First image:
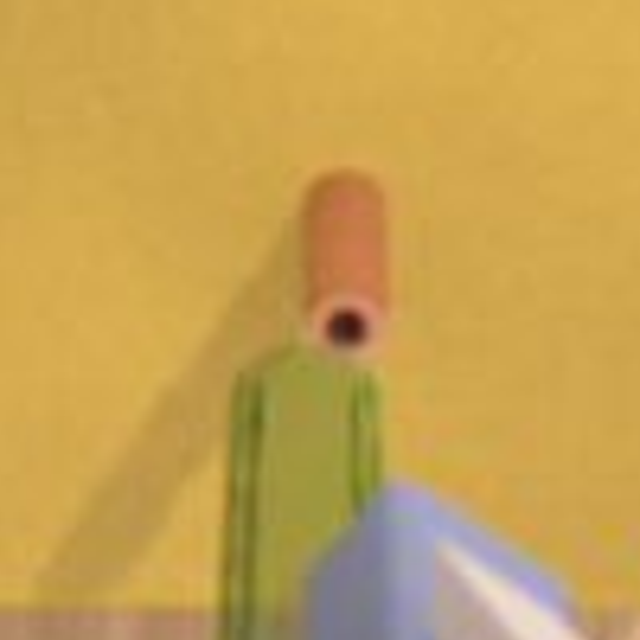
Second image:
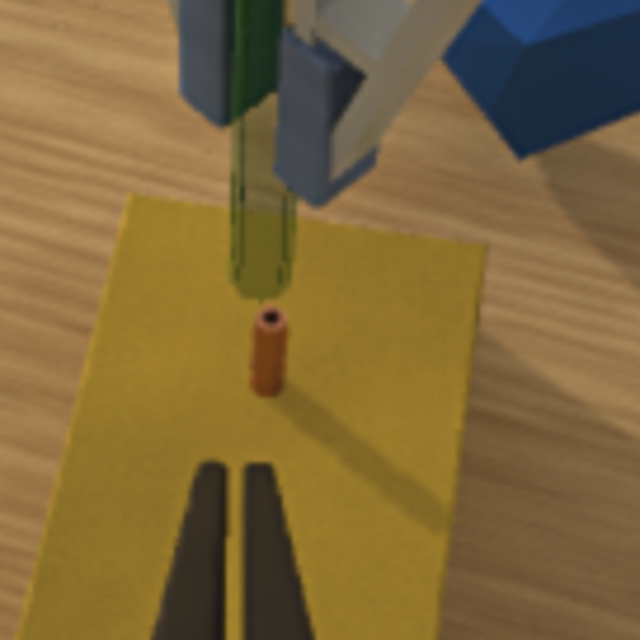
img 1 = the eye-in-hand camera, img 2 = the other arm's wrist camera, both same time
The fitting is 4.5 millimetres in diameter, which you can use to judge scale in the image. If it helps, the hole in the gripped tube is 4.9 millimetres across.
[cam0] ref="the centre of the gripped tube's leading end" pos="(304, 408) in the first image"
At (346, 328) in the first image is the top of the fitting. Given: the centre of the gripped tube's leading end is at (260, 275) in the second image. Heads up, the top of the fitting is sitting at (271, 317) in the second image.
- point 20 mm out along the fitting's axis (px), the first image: (348, 531)
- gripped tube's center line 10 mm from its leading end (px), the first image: (303, 515)
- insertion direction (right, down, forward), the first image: [0.00, -0.53, 0.85]
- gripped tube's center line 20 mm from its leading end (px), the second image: (266, 161)
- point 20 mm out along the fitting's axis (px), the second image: (277, 213)
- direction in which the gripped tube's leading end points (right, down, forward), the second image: [-0.01, 0.48, 0.88]
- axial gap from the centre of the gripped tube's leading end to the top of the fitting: 11 mm
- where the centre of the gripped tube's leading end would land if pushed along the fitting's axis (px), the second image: (257, 329)
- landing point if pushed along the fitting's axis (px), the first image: (306, 304)

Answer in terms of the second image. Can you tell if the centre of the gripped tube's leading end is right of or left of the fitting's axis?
left

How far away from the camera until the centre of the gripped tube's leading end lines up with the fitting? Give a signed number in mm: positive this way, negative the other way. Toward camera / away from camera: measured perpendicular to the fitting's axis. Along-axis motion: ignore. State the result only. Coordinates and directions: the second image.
2

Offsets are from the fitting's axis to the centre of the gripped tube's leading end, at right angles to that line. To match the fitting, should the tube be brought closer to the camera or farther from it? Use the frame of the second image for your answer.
Farther
